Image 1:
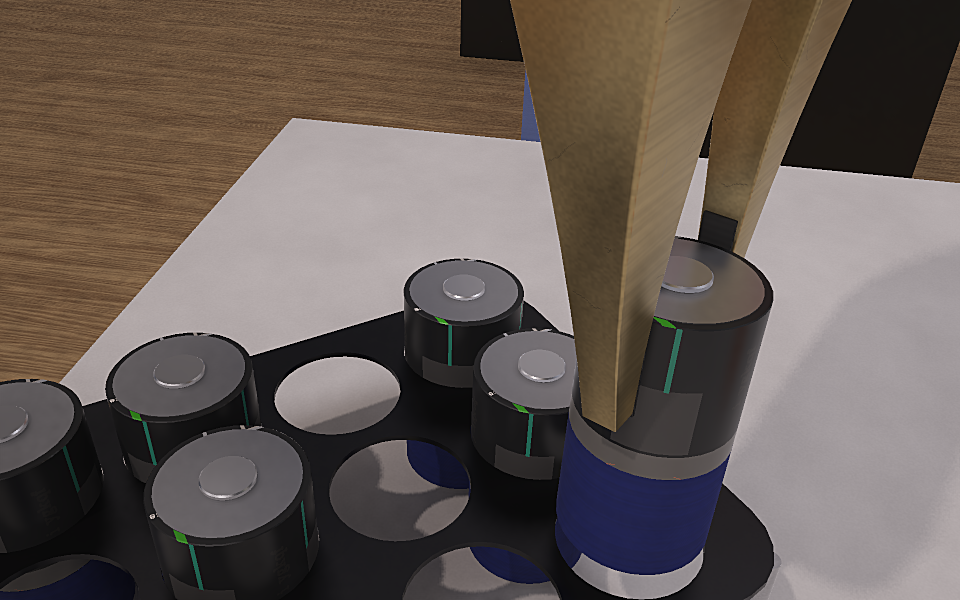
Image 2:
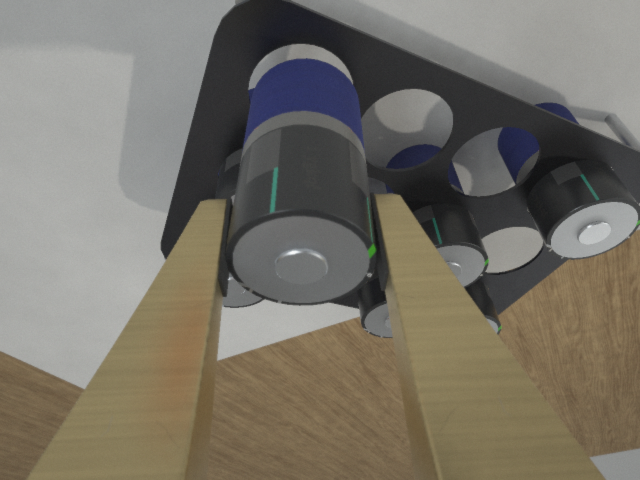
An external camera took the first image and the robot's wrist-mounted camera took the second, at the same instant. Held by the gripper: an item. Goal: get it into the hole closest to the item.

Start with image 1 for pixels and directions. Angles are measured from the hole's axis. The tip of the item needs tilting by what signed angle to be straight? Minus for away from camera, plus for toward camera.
-2°
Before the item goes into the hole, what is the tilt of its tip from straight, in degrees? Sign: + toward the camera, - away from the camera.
+2°
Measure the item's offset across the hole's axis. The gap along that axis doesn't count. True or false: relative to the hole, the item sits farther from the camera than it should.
False
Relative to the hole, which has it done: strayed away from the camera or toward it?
toward
